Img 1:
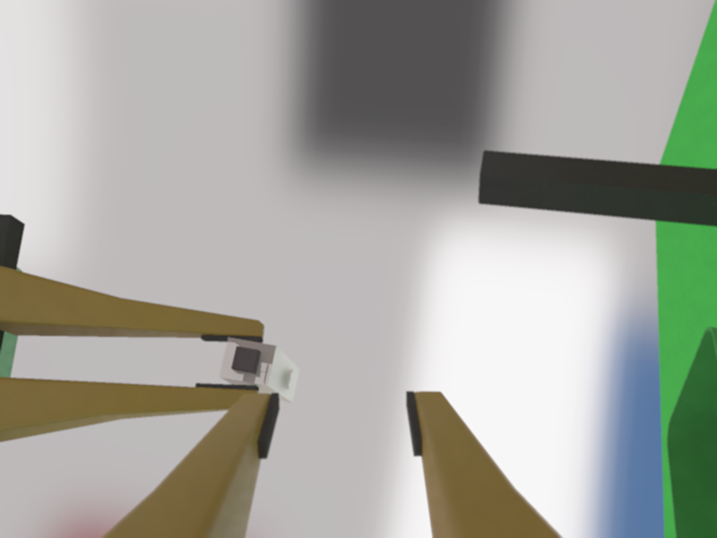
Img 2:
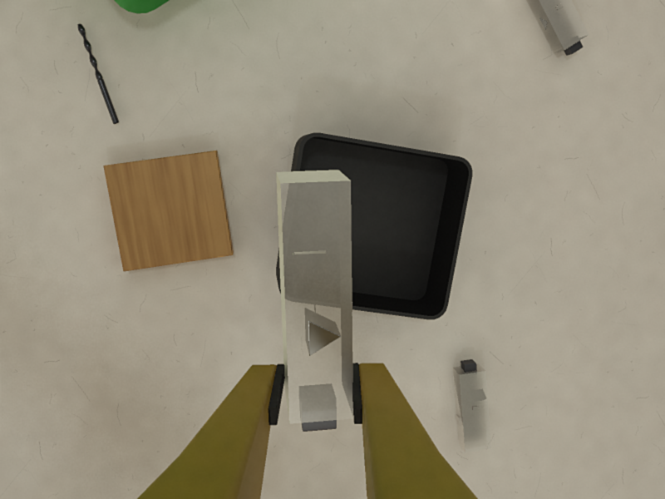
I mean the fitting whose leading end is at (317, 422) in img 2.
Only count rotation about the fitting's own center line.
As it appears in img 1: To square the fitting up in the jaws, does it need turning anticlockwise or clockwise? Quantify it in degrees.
anticlockwise, 8 degrees
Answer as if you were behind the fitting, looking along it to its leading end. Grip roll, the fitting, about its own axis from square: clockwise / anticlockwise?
anticlockwise
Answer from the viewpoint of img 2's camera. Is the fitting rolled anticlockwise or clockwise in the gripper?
anticlockwise
